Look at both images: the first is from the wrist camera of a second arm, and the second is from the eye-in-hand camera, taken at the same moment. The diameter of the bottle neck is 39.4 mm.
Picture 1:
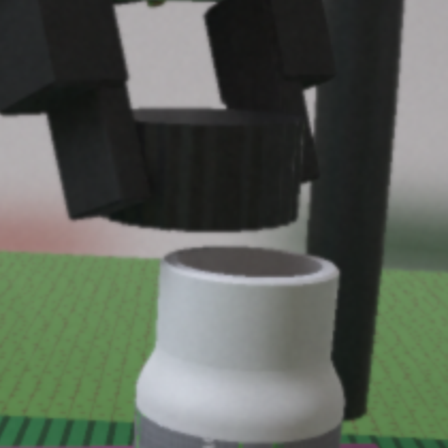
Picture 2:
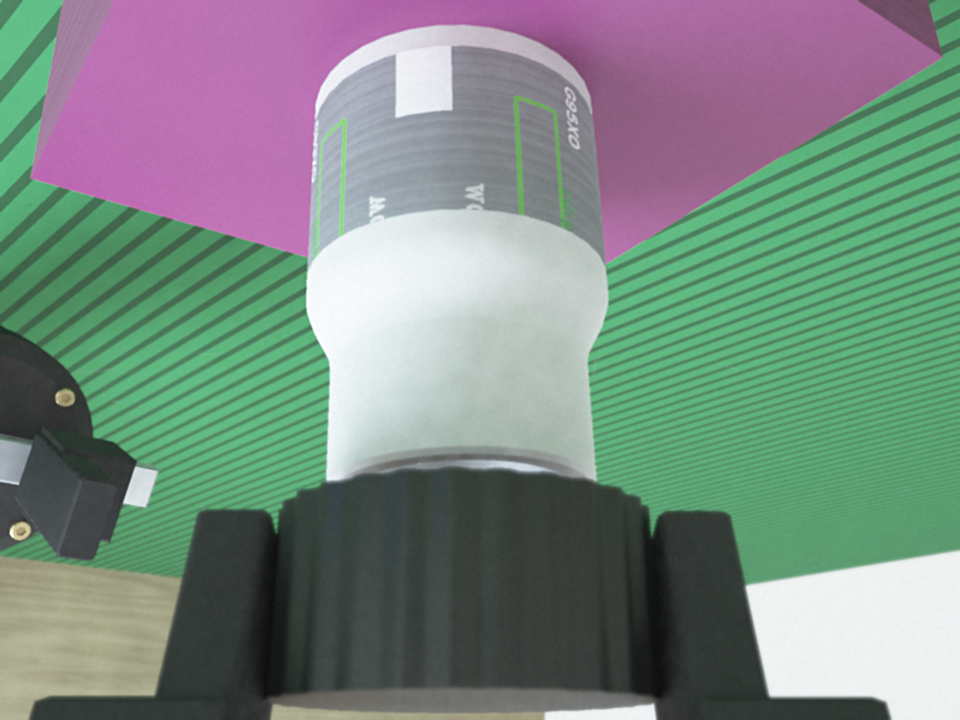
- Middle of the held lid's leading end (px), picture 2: (465, 519)
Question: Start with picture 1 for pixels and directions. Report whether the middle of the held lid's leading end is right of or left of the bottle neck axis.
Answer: Left
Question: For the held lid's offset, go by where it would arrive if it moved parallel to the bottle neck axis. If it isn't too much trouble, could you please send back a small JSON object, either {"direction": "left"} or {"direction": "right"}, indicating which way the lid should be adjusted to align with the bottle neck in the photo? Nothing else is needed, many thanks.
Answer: {"direction": "right"}
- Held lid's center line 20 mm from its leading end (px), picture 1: (200, 124)
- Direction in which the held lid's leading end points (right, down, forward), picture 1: [-0.02, 0.94, 0.33]
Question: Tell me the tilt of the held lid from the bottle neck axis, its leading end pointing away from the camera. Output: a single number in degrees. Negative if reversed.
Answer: 1
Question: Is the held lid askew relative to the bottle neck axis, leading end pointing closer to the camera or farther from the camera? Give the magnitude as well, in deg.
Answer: Farther, 1°
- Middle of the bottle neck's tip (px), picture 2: (462, 492)
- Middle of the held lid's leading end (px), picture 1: (196, 213)
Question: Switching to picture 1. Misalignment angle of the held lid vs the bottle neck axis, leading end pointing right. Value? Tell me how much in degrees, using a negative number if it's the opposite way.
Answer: 1
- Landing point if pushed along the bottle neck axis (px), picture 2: (463, 456)
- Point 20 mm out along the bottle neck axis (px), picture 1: (256, 170)
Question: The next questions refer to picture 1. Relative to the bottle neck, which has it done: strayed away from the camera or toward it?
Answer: away
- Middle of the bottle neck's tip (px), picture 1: (249, 262)
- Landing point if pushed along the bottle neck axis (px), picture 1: (194, 249)
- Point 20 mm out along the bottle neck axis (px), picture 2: (464, 633)
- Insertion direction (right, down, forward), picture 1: [-0.04, 0.95, 0.31]
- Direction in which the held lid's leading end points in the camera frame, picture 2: [0.00, -0.92, 0.39]
